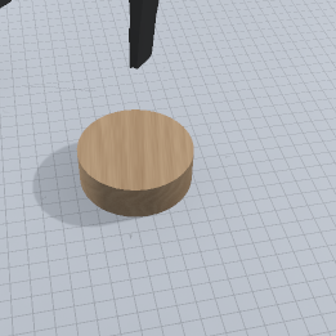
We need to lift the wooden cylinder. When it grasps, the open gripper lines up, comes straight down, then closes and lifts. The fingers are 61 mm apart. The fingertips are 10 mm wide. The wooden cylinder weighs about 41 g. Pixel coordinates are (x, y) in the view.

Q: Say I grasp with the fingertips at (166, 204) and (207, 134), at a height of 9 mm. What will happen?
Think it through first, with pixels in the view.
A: Way in: a finger hits the wooden cylinder at (158, 186).
Answer: A finger hits the wooden cylinder on the way in.
